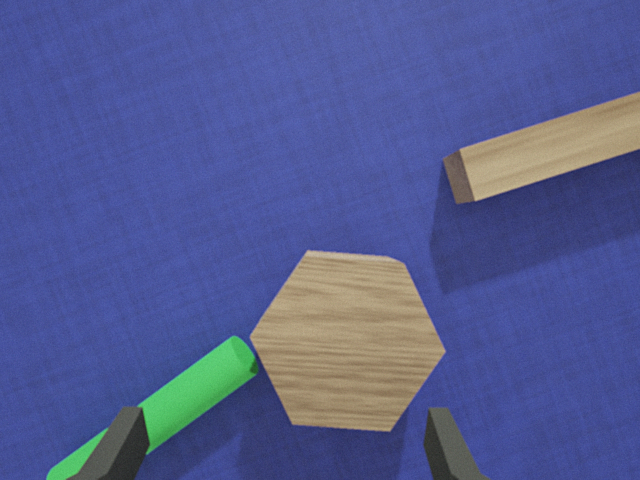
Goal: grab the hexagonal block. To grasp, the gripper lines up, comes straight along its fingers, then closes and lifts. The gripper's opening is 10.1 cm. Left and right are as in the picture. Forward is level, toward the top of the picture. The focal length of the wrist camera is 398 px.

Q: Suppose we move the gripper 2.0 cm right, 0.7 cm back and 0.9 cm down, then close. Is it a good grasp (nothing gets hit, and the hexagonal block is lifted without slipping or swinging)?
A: No

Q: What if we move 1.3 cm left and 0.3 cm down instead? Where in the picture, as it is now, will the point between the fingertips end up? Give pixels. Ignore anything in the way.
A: [253, 422]

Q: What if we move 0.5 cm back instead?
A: [286, 439]

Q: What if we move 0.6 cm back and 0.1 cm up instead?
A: [286, 444]
